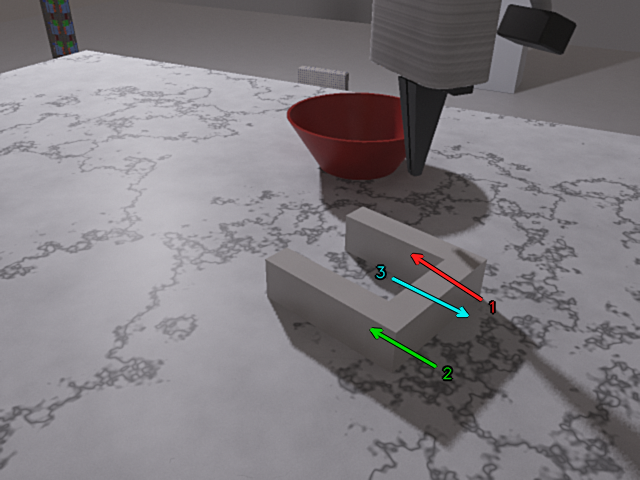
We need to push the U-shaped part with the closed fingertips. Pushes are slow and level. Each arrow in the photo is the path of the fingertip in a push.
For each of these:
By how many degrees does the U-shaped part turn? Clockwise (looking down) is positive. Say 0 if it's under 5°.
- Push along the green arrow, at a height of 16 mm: 16
